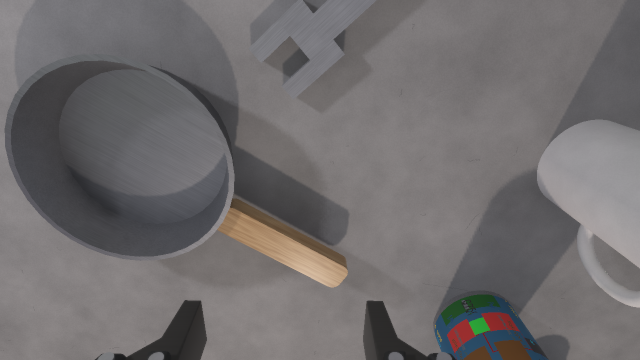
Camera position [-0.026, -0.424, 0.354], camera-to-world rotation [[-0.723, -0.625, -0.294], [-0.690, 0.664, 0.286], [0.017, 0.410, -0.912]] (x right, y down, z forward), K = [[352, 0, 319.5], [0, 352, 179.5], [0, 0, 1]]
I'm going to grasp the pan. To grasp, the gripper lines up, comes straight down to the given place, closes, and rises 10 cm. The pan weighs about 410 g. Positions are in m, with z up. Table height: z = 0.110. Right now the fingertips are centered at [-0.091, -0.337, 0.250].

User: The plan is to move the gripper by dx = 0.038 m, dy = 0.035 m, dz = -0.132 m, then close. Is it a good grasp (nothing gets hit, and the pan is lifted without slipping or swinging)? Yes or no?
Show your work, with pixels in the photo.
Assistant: Open fingertips: [183, 180] and [270, 181]
Their height above the table: 0.007 m
Way in: clear.
The fingers overlap it by 0.028 m from their tips.
Width at the pads: 0.017 m
Once gripped, the pads press on it about 15° from head-on.
Weight: about 410 g
Center of mass: [150, 163], 0.057 m horizontally from the middle of where it's gripped
That's more twist than the pads can resist.
Answer: No
